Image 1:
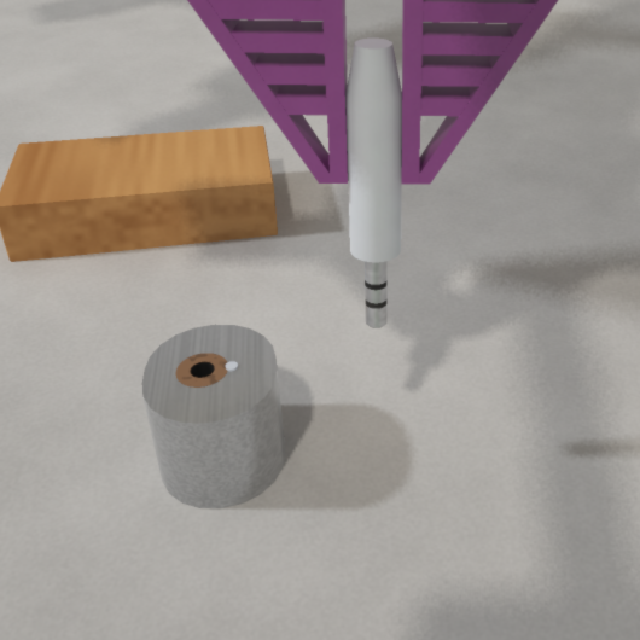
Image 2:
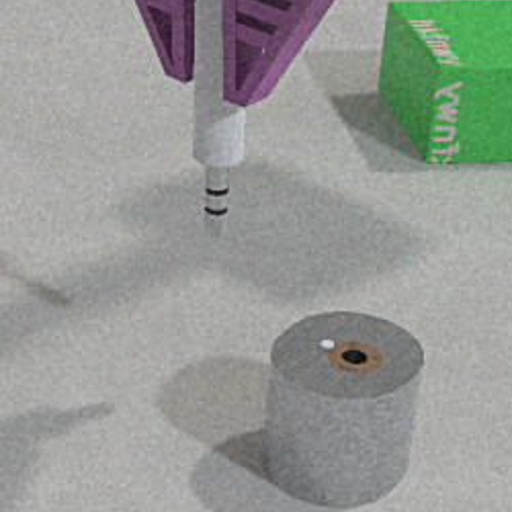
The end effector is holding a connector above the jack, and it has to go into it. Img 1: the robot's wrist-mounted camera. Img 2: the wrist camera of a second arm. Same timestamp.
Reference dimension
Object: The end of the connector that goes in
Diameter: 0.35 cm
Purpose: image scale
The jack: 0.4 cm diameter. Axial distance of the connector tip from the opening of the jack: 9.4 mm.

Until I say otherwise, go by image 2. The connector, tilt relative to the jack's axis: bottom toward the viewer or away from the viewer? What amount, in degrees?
away, 2 deg
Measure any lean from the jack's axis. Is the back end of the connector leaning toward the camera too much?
Yes
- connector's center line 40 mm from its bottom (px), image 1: (374, 85)
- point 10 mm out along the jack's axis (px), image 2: (361, 300)
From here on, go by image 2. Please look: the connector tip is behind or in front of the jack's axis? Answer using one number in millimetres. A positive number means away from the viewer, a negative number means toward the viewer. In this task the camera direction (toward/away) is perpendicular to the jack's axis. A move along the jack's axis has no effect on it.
18
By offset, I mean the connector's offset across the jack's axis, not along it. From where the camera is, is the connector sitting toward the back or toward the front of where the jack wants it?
back
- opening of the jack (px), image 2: (354, 357)
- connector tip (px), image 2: (215, 232)
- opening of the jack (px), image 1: (202, 369)
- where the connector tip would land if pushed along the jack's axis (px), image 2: (212, 283)
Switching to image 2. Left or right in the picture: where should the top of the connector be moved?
Right
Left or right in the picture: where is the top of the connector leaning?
Left
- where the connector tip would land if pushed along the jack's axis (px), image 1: (376, 368)
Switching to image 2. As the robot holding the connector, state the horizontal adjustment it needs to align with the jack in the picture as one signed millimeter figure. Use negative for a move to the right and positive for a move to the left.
-23 mm
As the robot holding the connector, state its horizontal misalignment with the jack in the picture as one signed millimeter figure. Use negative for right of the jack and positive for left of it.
+23 mm
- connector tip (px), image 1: (376, 324)
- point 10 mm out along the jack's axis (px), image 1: (194, 322)
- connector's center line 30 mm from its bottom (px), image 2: (220, 59)
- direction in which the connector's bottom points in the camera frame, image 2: [0.00, 0.85, 0.52]
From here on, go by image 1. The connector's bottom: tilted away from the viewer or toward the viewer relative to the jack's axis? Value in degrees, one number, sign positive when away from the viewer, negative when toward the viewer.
-3
